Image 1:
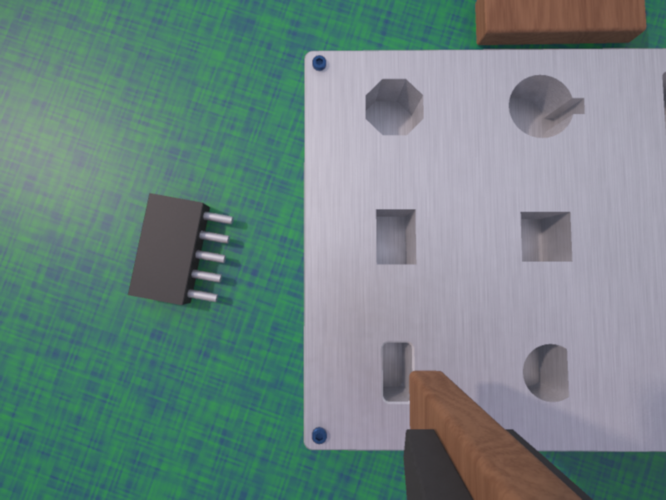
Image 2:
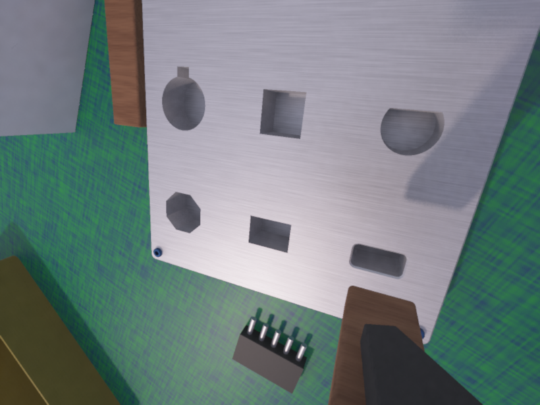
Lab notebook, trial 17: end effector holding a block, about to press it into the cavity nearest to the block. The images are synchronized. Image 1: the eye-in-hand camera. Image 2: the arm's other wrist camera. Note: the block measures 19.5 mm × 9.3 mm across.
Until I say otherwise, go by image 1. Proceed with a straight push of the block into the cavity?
No. Shift the block 0.1 cm left. Then push it straight in.
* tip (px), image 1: (427, 407)
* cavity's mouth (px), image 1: (397, 372)
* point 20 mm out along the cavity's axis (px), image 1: (411, 391)
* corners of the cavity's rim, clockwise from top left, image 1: (382, 342), (412, 342), (413, 402), (383, 402)
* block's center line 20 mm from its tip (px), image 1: (453, 446)
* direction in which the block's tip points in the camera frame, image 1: [0.03, 0.05, 1.00]
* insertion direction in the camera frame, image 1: [0.01, 0.06, 1.00]
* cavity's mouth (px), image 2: (377, 261)
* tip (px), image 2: (378, 305)
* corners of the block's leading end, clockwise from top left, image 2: (349, 283), (416, 302), (408, 327), (343, 307)
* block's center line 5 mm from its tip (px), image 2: (378, 315)
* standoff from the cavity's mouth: 3.2 cm
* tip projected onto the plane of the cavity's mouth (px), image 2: (378, 259)
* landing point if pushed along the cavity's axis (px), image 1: (400, 372)
